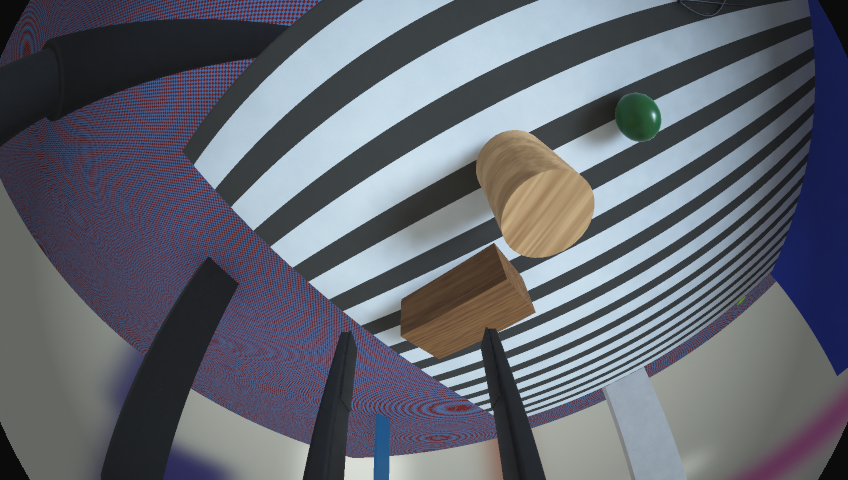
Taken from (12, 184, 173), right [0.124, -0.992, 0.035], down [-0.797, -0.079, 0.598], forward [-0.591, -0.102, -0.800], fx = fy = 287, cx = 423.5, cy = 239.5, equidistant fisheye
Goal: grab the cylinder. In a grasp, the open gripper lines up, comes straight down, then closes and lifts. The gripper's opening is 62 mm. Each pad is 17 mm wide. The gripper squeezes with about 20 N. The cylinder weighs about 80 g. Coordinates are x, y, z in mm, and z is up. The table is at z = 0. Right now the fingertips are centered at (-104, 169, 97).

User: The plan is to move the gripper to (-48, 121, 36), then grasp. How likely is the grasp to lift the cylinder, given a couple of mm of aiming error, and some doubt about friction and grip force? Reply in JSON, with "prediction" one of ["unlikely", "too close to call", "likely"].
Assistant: {"prediction": "unlikely"}

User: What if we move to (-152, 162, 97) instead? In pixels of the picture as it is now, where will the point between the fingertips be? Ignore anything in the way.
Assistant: (421, 382)

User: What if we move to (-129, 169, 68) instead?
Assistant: (413, 322)

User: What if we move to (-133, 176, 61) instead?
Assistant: (401, 317)

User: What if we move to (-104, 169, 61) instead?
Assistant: (417, 286)

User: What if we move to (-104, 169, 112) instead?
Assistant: (419, 367)

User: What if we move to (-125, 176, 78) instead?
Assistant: (401, 332)

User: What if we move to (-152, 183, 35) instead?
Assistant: (390, 304)

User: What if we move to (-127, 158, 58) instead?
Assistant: (430, 309)
